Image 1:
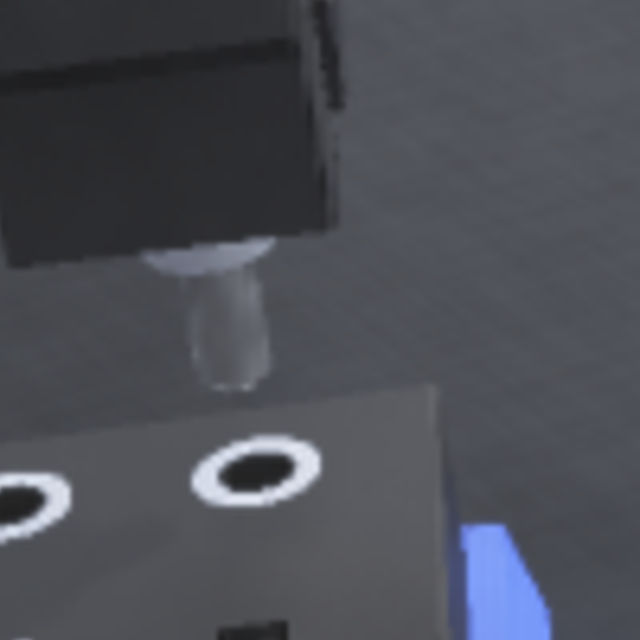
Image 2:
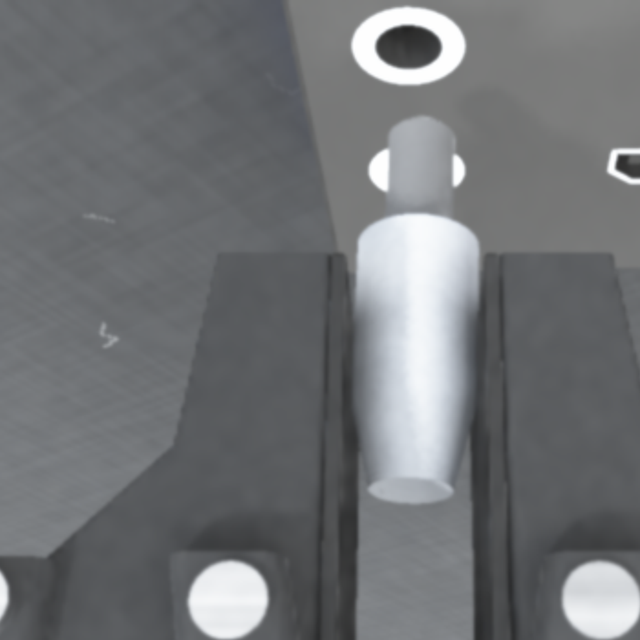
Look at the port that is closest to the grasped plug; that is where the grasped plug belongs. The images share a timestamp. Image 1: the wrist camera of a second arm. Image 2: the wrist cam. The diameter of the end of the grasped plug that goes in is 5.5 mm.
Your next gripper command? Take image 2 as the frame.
Move the grasped plug 0.1 cm left. Then slide it straight in.
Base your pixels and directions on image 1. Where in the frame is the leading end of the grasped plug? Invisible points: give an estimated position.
[236, 379]
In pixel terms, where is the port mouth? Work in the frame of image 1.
[256, 472]
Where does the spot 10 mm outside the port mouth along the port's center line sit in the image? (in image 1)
[233, 353]
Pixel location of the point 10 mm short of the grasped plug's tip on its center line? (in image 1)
[213, 255]
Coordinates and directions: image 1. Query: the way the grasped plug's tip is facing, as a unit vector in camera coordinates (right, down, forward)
[0.18, 0.91, 0.38]
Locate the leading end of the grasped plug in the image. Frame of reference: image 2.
[422, 130]
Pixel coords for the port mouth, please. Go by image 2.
[408, 47]
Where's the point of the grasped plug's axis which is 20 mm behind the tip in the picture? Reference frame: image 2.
[415, 349]
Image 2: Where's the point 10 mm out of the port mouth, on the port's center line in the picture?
[408, 146]
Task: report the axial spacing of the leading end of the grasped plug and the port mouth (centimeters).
0.8
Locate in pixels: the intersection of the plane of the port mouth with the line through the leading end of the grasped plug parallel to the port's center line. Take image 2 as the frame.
[421, 47]
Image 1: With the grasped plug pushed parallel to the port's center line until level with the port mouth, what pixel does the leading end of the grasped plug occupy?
[256, 480]
